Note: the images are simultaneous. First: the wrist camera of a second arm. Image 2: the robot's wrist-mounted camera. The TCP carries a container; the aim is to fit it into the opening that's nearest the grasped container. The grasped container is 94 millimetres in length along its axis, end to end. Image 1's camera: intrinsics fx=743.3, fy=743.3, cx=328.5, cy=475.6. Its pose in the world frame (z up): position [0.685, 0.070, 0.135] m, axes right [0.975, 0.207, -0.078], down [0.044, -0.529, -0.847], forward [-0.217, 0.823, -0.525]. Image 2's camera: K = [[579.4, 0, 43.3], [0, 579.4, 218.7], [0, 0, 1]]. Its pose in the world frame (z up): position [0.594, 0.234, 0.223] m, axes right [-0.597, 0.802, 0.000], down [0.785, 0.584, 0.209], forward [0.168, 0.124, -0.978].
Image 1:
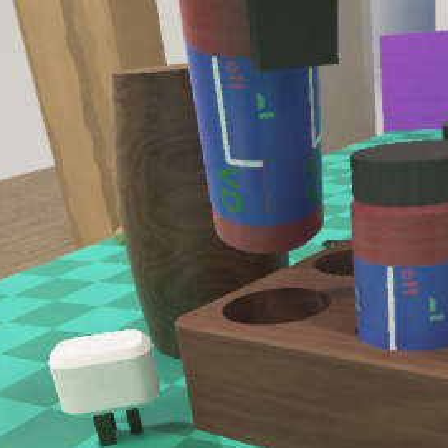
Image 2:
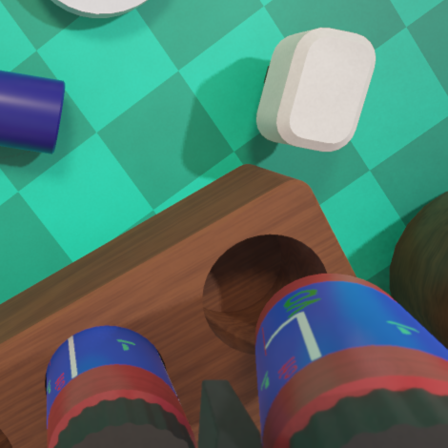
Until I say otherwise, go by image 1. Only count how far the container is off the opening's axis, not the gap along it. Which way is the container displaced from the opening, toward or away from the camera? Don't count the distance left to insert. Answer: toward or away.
away
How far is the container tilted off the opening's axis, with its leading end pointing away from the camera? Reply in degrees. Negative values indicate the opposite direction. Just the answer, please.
19
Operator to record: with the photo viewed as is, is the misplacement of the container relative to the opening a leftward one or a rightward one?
Rightward
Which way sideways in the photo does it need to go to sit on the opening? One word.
left
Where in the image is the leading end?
(270, 225)
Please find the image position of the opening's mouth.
(276, 305)
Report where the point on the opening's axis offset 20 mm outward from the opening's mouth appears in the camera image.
(270, 251)
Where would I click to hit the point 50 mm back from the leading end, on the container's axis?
(256, 84)
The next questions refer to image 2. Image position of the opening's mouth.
(265, 296)
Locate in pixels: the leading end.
(330, 342)
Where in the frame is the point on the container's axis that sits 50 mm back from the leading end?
(366, 418)
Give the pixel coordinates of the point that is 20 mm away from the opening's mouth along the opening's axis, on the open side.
(291, 319)
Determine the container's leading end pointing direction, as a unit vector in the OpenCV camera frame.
[0.32, -0.10, 0.94]
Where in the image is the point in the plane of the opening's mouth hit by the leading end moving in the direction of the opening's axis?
(290, 307)
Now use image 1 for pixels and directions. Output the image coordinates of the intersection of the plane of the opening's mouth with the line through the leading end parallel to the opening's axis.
(278, 297)
